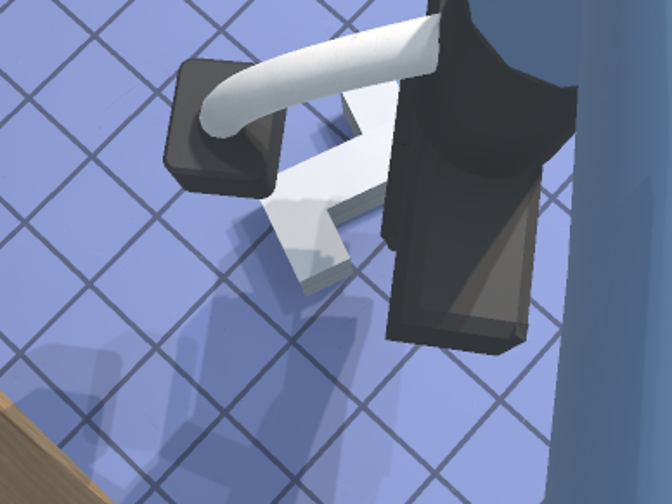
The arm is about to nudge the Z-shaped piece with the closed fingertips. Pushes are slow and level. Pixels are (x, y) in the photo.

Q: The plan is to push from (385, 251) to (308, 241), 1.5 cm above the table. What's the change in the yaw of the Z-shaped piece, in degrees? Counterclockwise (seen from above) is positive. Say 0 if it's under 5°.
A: -25
